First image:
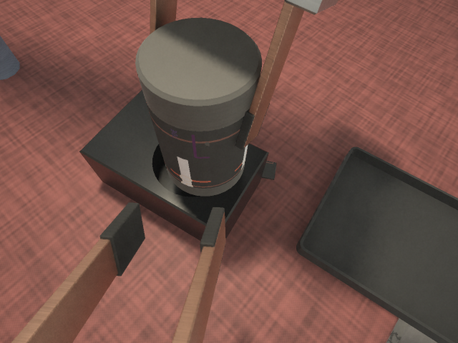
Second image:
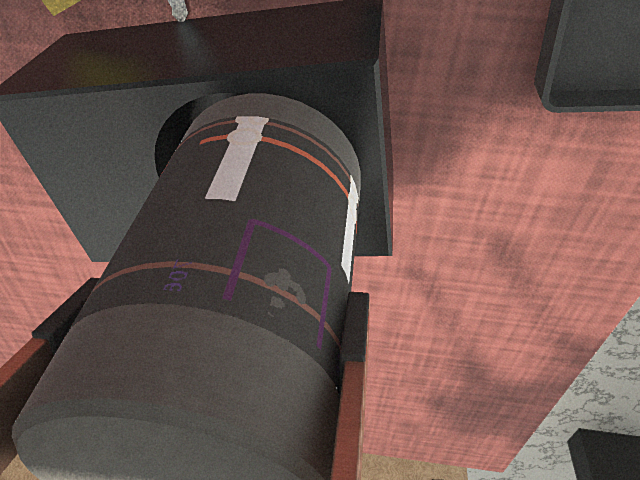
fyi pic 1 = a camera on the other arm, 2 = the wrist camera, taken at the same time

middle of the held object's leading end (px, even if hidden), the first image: (205, 161)
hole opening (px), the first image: (193, 159)
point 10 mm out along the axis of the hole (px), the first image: (193, 152)
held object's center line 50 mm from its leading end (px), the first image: (203, 124)
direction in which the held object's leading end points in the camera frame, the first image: [-0.04, 0.48, 0.88]
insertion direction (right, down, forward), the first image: [-0.04, 0.48, 0.88]
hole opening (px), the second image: (246, 178)
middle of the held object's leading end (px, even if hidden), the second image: (271, 173)
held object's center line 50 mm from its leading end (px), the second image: (238, 277)
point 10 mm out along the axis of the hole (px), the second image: (240, 195)
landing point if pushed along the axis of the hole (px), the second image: (271, 171)
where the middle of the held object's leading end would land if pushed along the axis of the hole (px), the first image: (205, 162)
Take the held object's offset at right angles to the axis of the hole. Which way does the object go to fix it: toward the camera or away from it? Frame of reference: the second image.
Away from the camera, 7 mm.
